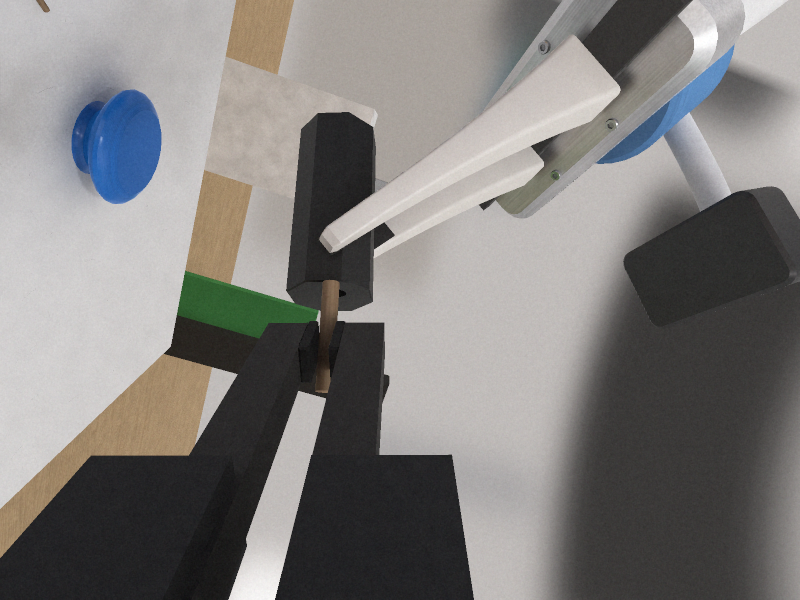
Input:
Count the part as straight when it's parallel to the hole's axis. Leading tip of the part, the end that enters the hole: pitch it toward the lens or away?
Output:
Away
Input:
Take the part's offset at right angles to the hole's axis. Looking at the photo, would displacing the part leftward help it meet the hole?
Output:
No
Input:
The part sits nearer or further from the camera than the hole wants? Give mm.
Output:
Nearer, 10 mm.
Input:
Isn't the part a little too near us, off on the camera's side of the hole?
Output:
Yes
